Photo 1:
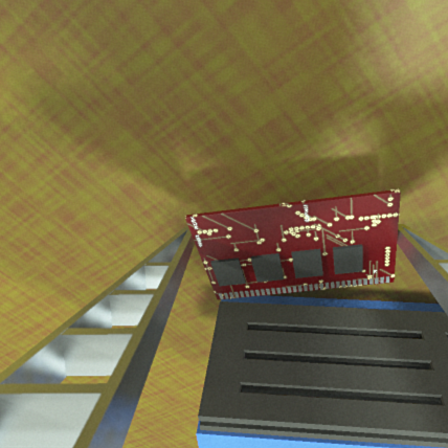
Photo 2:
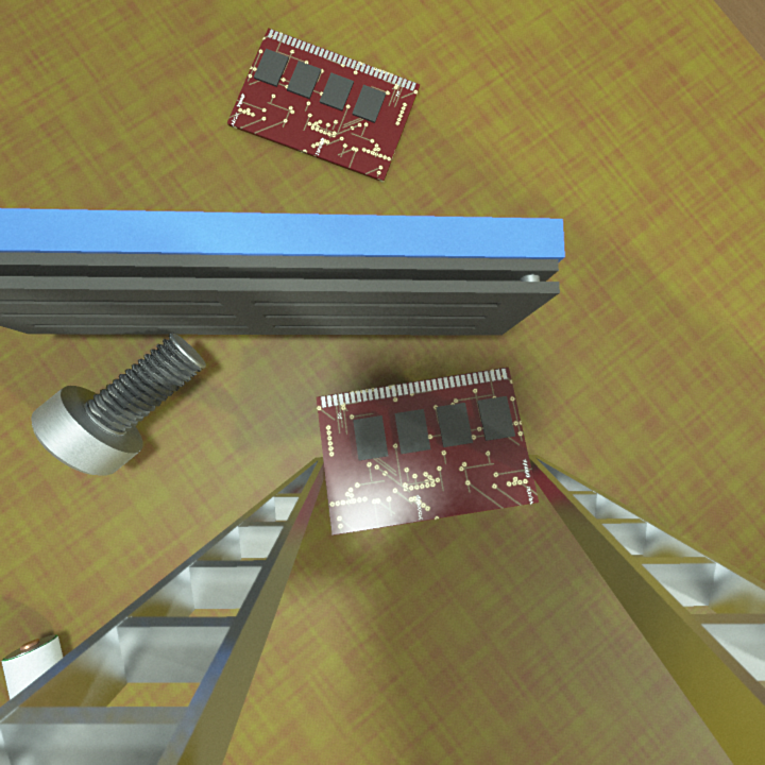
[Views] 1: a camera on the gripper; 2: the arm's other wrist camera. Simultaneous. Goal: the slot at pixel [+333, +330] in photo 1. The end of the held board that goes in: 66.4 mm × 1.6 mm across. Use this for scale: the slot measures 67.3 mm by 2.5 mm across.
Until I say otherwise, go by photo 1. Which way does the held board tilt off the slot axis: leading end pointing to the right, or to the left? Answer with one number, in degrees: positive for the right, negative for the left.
6.8
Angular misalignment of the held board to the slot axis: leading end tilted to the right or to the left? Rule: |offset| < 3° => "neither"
right
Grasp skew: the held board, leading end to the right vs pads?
yes
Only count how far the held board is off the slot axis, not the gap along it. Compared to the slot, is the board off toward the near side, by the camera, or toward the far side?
Toward the far side, 1.9 mm.
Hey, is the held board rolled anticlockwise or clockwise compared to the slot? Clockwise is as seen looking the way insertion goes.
anticlockwise
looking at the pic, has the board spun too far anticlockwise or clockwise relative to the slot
anticlockwise
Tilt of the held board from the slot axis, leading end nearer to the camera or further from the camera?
further
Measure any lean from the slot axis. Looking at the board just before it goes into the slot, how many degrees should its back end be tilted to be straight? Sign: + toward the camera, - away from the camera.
-8.1°
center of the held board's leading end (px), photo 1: (303, 289)
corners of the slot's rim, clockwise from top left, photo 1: (249, 323), (420, 332), (421, 338), (248, 328)
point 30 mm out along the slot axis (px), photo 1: (340, 276)
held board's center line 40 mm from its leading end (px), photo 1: (291, 215)
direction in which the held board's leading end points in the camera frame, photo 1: [0.16, 0.78, 0.61]
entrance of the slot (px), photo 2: (376, 326)
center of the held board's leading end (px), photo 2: (412, 382)
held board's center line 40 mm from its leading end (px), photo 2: (432, 501)
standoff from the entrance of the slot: 18.4 mm
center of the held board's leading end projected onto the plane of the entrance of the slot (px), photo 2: (411, 329)
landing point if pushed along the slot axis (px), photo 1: (301, 321)
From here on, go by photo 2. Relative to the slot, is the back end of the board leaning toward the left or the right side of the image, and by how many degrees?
Toward the right side, 8.3 degrees
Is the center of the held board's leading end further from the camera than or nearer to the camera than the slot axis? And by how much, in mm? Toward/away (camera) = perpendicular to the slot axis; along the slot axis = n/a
further, 4.3 mm
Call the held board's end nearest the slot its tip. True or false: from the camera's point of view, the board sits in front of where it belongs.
False
